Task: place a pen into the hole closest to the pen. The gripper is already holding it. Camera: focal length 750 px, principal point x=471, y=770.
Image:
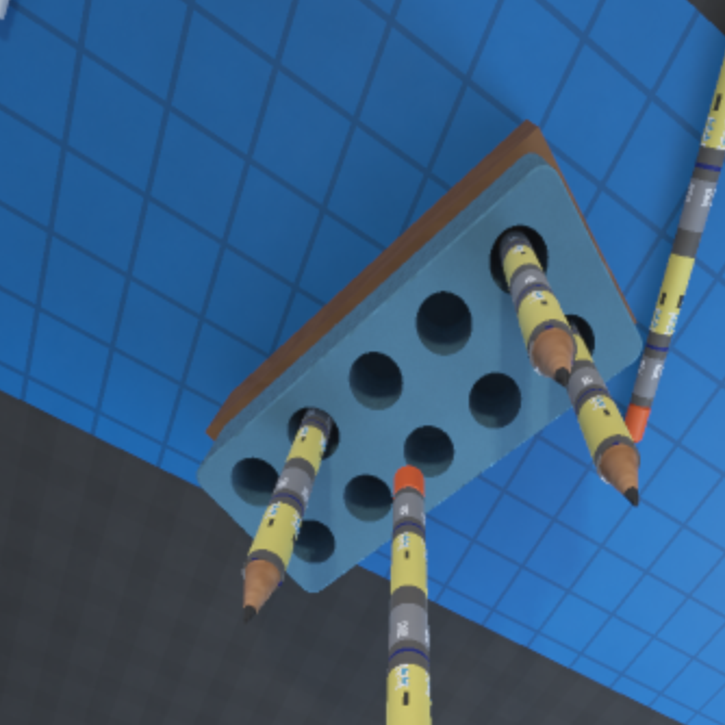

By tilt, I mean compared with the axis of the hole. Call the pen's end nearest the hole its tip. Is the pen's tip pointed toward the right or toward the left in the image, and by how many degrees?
Toward the left, 2.2°

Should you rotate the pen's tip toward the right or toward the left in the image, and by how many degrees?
Toward the right, 2.2°

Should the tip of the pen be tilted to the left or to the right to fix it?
The tip should be tilted to the right.

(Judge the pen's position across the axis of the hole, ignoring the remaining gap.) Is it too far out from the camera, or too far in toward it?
Too far out from the camera, 1.9 mm.

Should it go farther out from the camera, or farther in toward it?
Farther in toward the camera, 1.9 mm.

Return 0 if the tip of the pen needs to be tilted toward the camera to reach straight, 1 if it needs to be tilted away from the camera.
1

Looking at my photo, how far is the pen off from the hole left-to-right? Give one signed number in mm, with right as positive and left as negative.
-5.5 mm

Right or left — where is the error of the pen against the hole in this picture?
Left

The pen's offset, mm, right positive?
-5.5 mm
